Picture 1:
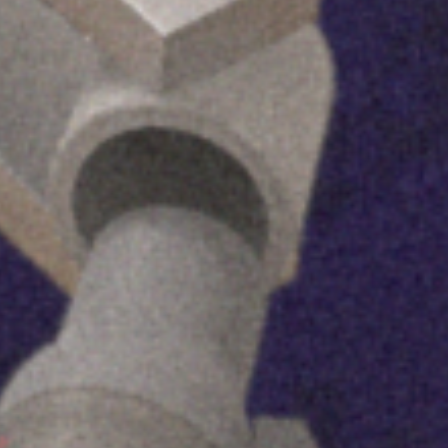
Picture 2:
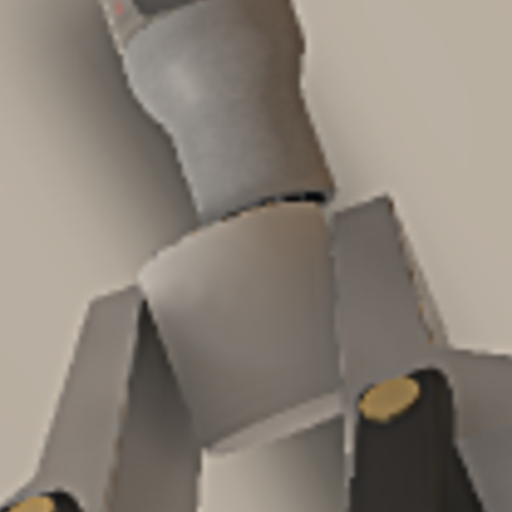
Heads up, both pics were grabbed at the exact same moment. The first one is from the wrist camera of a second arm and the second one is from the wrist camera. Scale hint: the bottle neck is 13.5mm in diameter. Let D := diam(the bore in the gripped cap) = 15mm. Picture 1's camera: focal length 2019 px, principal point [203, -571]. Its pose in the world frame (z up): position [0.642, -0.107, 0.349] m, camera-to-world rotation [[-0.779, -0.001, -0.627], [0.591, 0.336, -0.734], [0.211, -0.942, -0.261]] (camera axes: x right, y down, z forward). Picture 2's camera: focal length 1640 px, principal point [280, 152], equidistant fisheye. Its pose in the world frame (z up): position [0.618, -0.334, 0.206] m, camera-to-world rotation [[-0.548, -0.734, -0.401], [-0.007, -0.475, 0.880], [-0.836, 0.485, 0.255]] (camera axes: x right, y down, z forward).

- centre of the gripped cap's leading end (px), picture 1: [169, 214]
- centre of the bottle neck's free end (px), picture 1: [178, 279]
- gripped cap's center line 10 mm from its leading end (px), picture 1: [197, 132]
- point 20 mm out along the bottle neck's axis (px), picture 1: [230, 109]
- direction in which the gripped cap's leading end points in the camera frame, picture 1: [-0.20, 0.28, -0.94]
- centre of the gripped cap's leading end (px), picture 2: [228, 242]
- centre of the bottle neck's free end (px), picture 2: [272, 215]
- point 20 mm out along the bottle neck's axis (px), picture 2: [341, 408]
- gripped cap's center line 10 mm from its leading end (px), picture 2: [266, 336]
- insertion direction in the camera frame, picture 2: [-0.33, -0.91, 0.26]
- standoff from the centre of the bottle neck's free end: 1.1 mm
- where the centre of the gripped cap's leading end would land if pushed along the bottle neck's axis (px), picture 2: [225, 231]
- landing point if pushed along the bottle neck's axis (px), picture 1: [166, 224]

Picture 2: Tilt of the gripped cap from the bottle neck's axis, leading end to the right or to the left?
left

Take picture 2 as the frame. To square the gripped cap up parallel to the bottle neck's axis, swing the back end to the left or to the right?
left

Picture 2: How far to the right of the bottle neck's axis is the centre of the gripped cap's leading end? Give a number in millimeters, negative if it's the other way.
-4.9

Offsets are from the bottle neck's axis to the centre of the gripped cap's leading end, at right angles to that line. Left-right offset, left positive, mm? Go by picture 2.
4.9 mm
